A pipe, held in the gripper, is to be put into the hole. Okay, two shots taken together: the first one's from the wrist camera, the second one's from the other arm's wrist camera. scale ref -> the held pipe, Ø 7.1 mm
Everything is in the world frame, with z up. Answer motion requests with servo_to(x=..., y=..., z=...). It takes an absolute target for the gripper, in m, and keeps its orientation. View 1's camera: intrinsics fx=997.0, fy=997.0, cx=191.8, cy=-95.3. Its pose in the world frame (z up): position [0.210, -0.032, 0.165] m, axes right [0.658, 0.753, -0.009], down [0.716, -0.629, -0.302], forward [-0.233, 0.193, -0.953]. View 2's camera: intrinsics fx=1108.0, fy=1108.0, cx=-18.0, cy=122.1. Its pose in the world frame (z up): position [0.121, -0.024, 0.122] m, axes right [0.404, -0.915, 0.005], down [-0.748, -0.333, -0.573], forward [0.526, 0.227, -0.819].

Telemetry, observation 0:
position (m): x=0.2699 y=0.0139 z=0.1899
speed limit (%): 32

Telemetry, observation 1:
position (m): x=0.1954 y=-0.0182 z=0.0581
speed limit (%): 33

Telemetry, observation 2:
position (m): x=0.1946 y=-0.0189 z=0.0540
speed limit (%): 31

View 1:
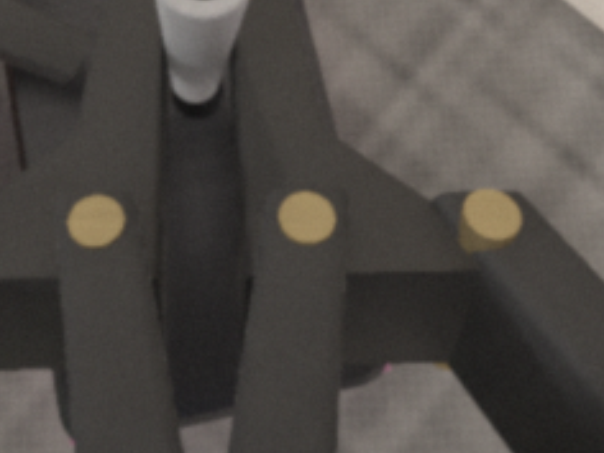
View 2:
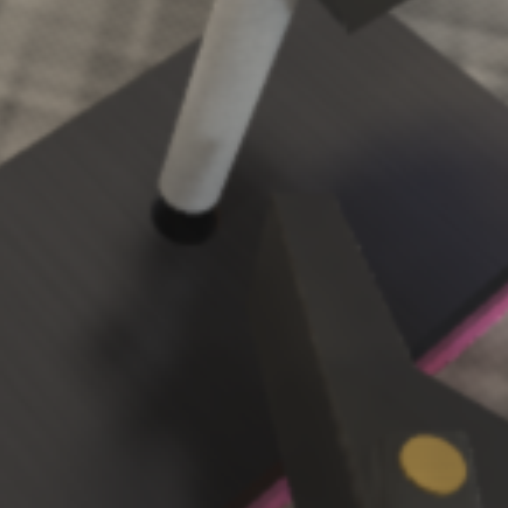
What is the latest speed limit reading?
31%
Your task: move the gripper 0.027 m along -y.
servo_to(x=0.1946, y=-0.0459, z=0.0540)
